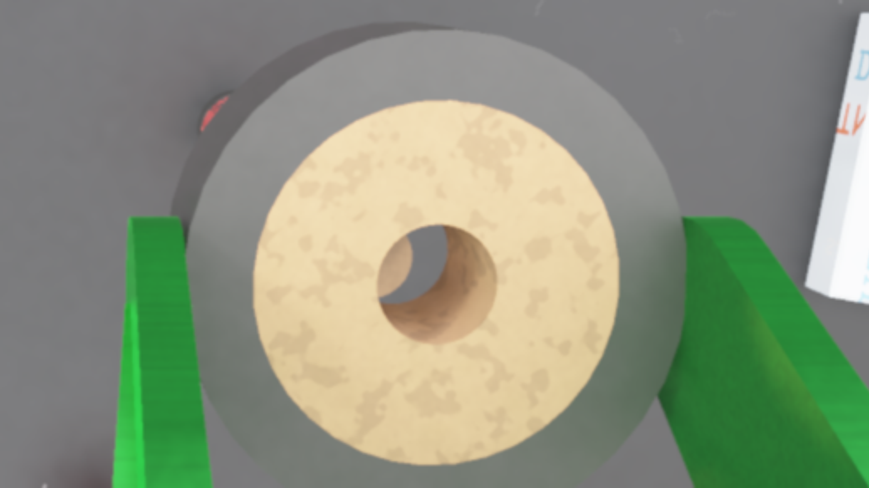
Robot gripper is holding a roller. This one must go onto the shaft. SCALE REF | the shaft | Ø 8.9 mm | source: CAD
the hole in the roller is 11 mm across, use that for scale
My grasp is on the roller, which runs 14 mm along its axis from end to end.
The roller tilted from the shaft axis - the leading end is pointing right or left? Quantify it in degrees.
Left, 2.1°
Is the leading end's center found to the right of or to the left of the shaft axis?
Right
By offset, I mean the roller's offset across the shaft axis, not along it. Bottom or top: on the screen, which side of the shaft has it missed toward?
top
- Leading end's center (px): (393, 249)
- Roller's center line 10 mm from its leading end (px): (424, 274)
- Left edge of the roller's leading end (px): (165, 251)
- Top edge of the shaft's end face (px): (370, 215)
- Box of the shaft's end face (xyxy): [328, 215, 411, 298]
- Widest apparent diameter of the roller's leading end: 458 px
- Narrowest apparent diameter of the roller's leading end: 443 px
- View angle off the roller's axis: 20.5°
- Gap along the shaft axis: 7.3 mm
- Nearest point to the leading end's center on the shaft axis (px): (386, 272)
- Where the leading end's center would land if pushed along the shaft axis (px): (376, 234)
